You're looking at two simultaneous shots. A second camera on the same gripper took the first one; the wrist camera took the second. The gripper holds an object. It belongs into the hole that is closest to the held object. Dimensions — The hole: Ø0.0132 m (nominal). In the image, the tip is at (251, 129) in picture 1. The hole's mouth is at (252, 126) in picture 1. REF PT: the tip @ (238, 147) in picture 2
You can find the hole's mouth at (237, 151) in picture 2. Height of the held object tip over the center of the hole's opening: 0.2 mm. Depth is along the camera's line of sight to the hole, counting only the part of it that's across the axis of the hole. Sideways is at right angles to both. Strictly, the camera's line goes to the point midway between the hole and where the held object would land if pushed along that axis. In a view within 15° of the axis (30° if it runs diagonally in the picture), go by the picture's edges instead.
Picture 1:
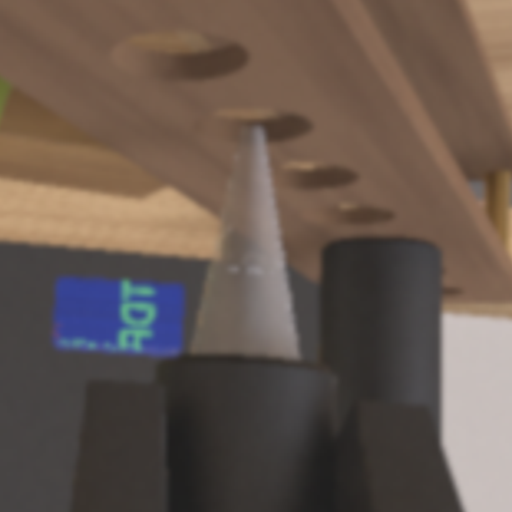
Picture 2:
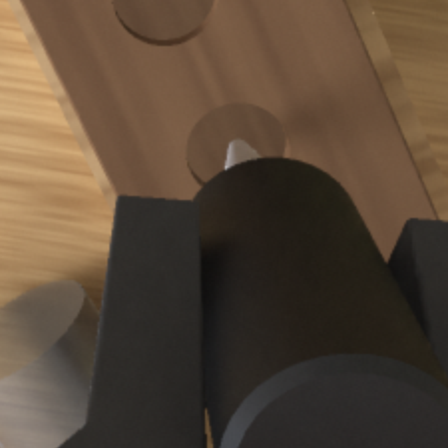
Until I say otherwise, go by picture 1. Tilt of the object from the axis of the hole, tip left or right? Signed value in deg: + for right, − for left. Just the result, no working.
0

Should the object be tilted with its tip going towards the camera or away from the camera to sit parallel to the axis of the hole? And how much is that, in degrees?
1° towards

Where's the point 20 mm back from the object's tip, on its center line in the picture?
(246, 303)

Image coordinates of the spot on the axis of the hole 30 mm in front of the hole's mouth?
(242, 392)

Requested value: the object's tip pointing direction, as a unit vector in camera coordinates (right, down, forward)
[0.08, -0.98, 0.20]

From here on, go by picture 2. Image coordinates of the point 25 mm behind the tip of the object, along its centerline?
(266, 231)

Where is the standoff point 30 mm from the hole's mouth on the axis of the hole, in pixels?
(273, 252)

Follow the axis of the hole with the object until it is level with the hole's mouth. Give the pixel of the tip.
(237, 147)

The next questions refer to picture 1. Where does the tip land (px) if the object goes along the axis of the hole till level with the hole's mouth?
(251, 128)
